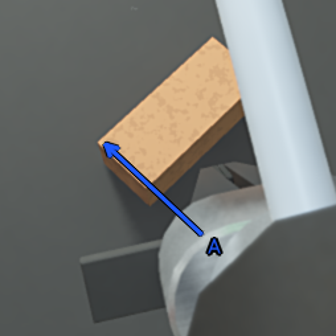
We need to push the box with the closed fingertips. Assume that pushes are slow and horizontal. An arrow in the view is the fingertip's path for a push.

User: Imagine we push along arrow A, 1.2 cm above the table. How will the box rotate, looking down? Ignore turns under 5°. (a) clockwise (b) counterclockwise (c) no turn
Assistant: a
